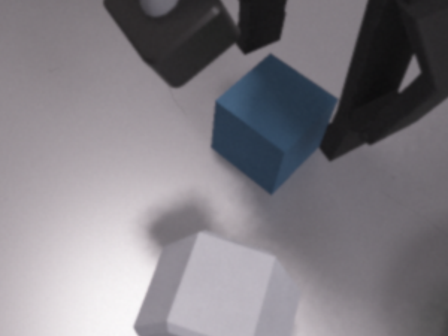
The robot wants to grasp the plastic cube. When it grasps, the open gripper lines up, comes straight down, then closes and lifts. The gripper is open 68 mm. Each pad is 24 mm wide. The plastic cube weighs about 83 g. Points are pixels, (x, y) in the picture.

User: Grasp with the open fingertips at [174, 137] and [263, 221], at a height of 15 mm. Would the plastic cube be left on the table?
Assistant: Yes
